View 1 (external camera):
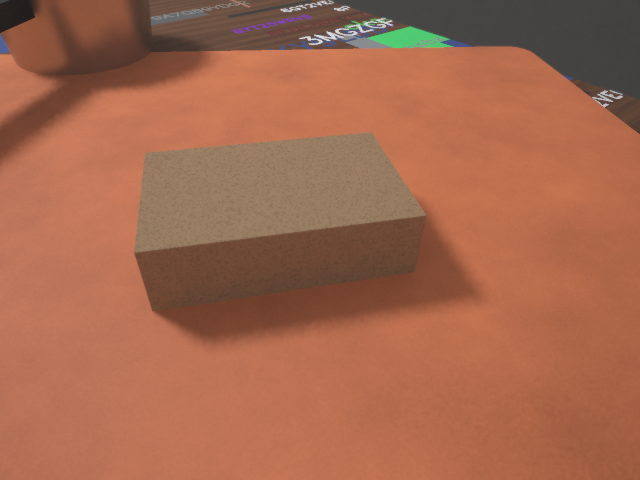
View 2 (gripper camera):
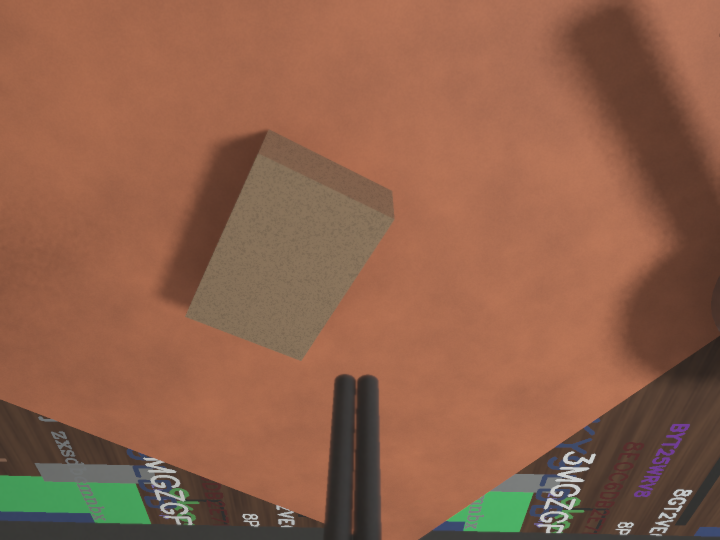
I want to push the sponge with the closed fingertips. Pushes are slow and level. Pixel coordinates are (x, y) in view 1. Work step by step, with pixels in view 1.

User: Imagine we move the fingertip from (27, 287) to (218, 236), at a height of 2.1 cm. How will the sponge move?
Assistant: Center of mass: (275, 210)
Looking along the push, its line passes 1.6 cm right of the center of mass.
Pushing on the right turns it counterclockwise.
Answer: It slides, and turns counterclockwise by about 10° (seen from above).
